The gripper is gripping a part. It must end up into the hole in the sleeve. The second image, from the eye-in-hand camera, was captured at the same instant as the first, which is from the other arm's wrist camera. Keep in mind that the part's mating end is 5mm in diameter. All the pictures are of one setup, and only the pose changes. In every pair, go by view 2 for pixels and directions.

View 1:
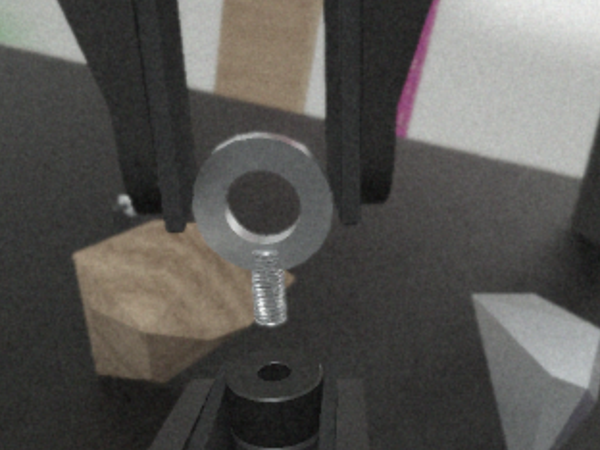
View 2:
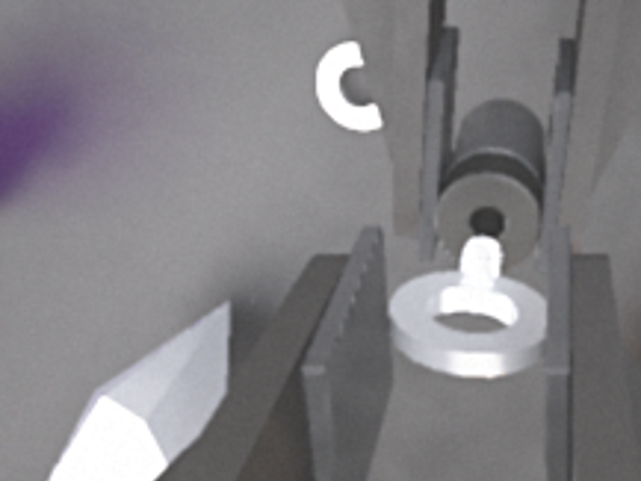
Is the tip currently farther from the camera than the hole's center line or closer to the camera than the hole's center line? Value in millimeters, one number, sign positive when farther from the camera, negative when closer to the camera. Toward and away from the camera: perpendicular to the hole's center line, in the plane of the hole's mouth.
0.0
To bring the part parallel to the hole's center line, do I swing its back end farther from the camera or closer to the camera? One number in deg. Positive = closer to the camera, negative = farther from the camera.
0.0
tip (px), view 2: (482, 253)
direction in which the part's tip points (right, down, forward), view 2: [0.05, -0.34, 0.94]
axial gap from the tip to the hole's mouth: 9.7 mm

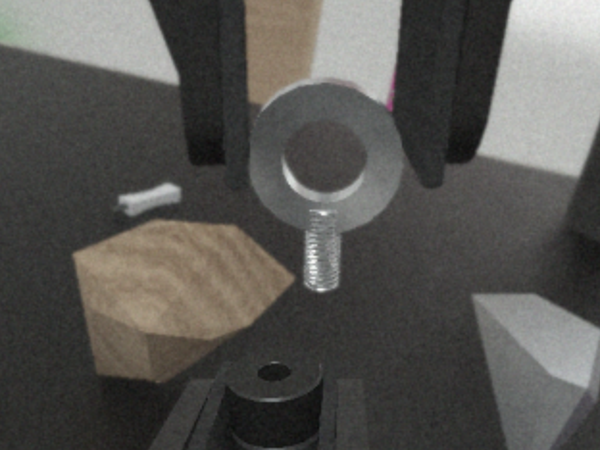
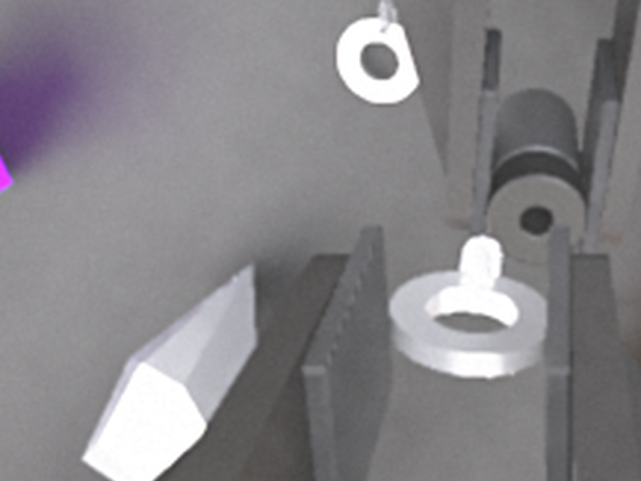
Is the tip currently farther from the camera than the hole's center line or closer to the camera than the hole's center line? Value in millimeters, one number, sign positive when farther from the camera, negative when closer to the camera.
-4.9
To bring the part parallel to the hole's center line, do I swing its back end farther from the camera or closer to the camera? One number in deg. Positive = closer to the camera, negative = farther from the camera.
-4.9
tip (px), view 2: (482, 253)
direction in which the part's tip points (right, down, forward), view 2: [0.05, -0.34, 0.94]
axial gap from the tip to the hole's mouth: 17.9 mm

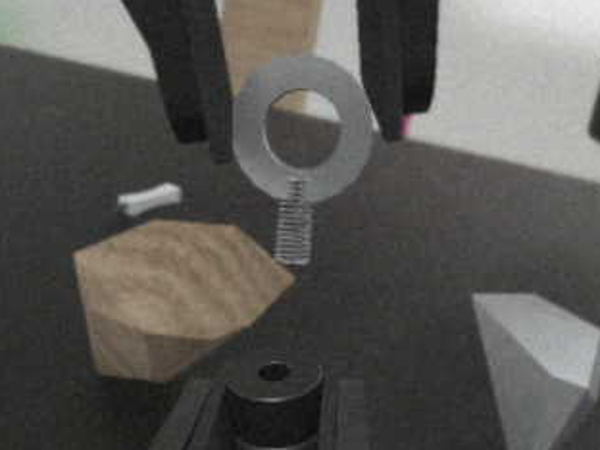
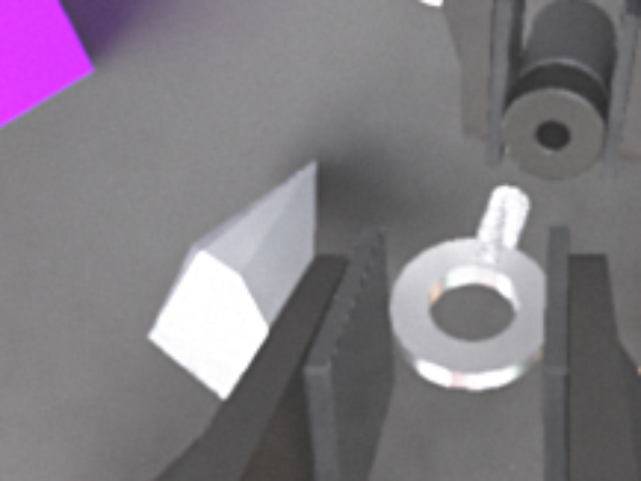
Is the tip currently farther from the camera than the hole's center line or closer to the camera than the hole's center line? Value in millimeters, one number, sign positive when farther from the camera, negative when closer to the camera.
-0.7
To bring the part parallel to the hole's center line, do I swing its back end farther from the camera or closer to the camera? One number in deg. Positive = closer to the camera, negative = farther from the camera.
15.7
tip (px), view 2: (510, 199)
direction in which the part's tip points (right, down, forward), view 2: [0.25, -0.69, 0.68]
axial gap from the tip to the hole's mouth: 19.8 mm

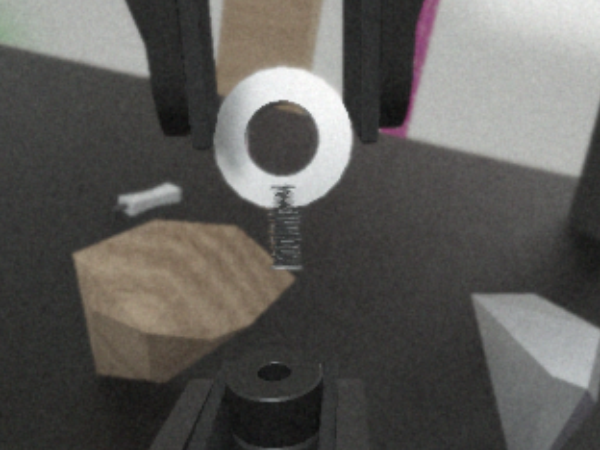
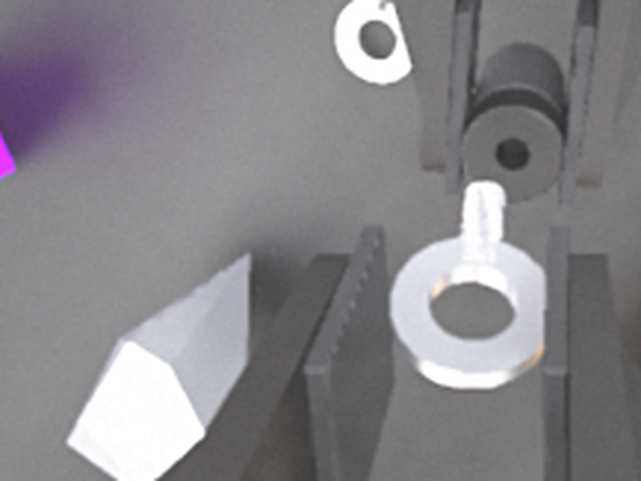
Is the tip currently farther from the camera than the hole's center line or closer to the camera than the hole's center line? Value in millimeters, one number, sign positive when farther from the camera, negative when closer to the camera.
-1.6
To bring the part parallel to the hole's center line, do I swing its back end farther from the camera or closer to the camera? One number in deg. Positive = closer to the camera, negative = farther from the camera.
25.9
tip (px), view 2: (485, 193)
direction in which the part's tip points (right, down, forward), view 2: [0.07, -0.72, 0.69]
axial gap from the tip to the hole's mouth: 18.8 mm
